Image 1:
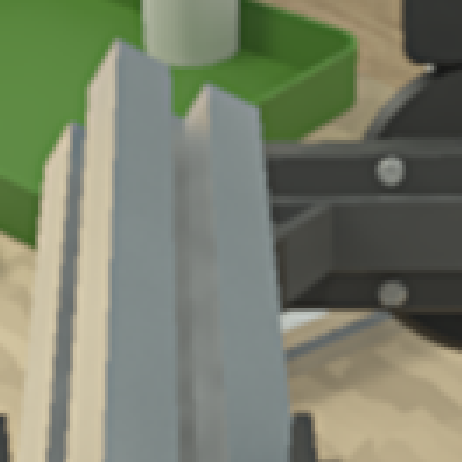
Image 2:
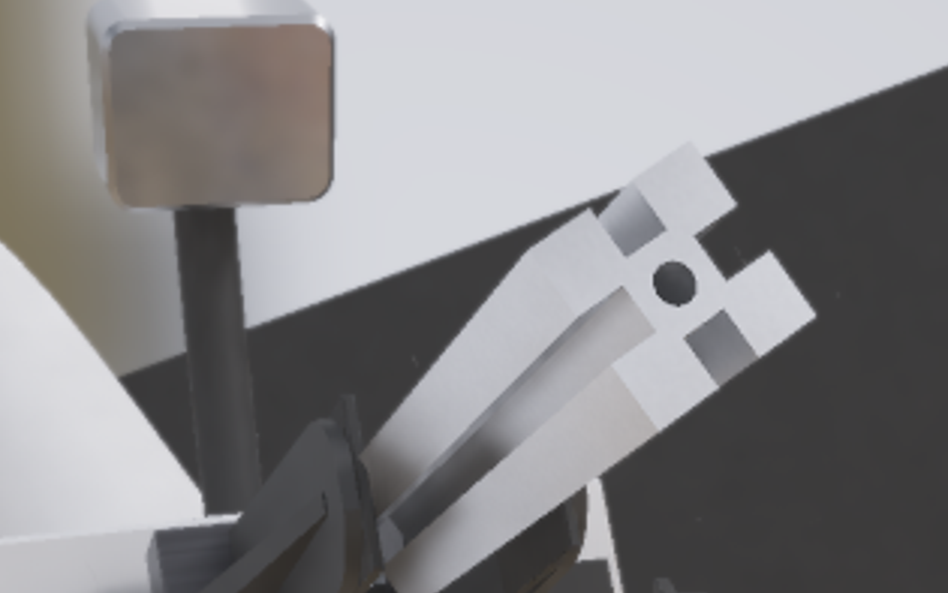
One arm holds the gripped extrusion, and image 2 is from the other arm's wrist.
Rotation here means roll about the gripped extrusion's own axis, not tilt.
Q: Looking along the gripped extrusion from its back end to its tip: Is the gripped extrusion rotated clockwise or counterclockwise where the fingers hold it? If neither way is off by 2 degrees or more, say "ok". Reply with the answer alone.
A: Clockwise
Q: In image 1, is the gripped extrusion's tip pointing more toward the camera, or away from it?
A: Away
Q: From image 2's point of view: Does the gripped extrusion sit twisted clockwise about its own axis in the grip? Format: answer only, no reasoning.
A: No
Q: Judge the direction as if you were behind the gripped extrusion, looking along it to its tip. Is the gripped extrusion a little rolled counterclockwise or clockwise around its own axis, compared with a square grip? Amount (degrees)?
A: 28 degrees clockwise
